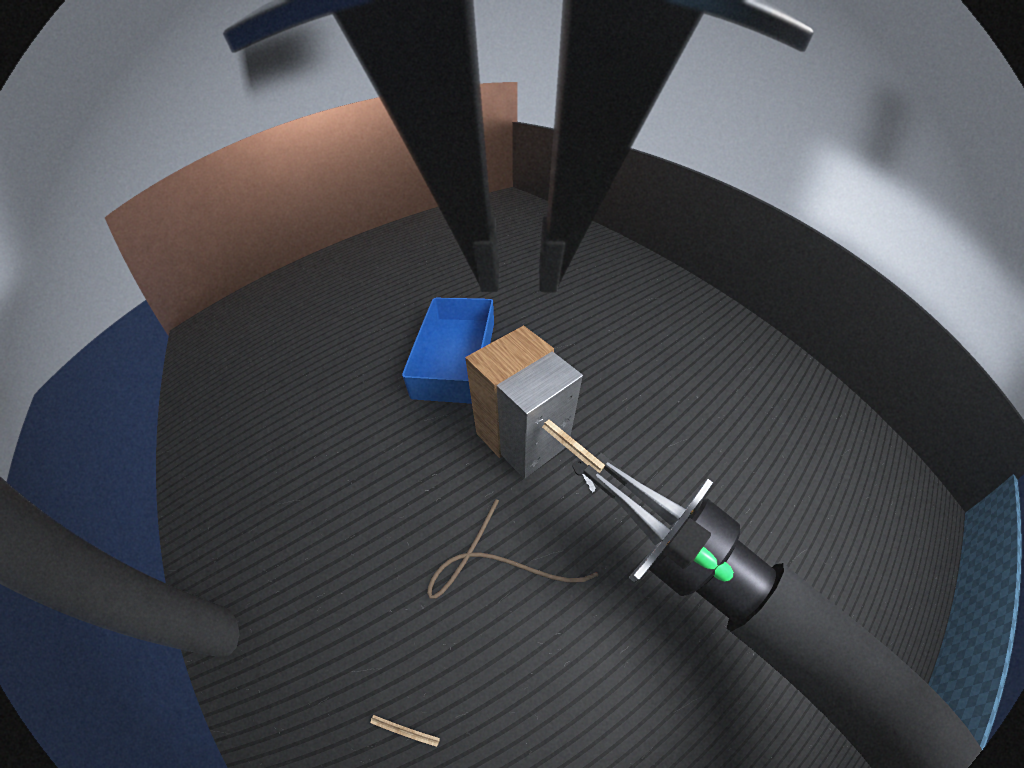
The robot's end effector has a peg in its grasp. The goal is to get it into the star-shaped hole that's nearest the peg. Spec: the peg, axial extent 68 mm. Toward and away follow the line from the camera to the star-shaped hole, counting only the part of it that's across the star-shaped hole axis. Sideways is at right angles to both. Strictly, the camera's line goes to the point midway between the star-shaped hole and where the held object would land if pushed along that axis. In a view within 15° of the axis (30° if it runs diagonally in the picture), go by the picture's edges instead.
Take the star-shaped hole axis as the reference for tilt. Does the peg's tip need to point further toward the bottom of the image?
No

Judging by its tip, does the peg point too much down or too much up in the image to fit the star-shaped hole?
down

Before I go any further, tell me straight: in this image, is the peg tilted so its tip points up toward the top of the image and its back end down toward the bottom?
No

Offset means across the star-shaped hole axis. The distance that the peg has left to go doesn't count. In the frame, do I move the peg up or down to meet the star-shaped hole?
down

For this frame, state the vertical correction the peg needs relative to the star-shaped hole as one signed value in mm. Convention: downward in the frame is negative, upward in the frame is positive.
-1.6 mm

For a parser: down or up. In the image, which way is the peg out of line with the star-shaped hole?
up
